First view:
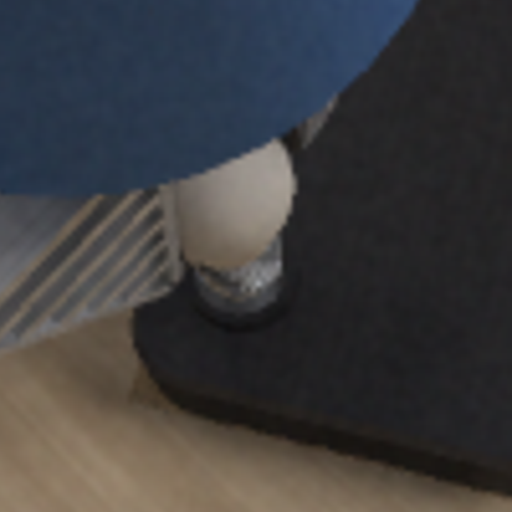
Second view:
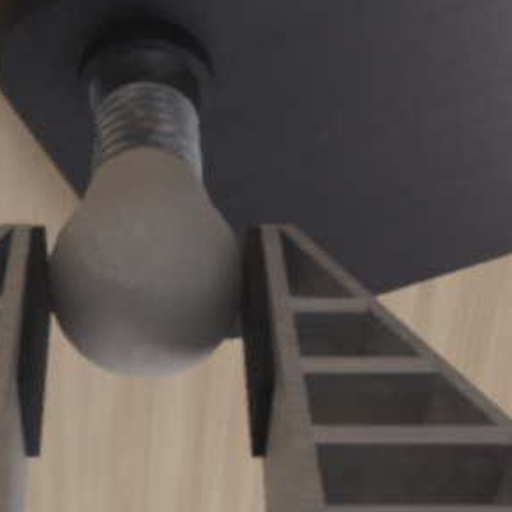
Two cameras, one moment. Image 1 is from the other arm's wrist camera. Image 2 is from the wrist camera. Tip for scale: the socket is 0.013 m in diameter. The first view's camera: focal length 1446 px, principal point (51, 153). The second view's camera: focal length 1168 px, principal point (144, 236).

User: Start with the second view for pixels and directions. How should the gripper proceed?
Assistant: It's lined up and straight, so guide it straight in.
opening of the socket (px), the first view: (240, 269)
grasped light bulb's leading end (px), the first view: (239, 260)
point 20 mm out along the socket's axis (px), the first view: (220, 212)
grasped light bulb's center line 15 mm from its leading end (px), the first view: (223, 216)
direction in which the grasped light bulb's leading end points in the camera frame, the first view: [0.25, 0.43, 0.87]
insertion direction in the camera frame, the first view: [0.24, 0.43, 0.87]
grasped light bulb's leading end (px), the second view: (146, 121)
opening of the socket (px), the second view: (145, 96)
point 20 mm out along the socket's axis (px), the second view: (145, 216)
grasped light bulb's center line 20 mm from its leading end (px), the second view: (146, 246)
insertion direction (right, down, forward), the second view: [0.00, -0.70, 0.71]
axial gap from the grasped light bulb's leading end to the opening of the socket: 0.4 cm
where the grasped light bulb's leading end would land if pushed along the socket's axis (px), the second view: (146, 99)
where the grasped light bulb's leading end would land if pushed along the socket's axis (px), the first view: (243, 270)
